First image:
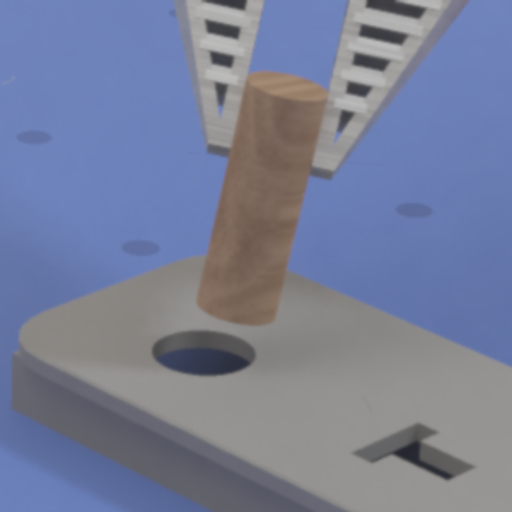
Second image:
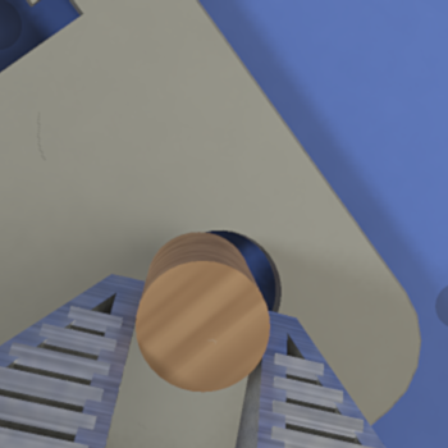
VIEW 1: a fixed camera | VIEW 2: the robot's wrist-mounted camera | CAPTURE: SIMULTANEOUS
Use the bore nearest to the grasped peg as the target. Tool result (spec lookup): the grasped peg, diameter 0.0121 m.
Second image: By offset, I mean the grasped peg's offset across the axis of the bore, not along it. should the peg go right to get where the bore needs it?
yes
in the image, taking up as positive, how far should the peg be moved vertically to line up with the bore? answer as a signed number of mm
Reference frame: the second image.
-2 mm
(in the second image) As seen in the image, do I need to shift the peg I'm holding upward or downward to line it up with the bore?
downward
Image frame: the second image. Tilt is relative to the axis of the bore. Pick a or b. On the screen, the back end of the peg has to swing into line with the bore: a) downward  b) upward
b
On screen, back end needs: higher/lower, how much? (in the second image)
Higher, 2°
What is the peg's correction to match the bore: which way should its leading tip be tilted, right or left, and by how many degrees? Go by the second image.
Left, 10 degrees
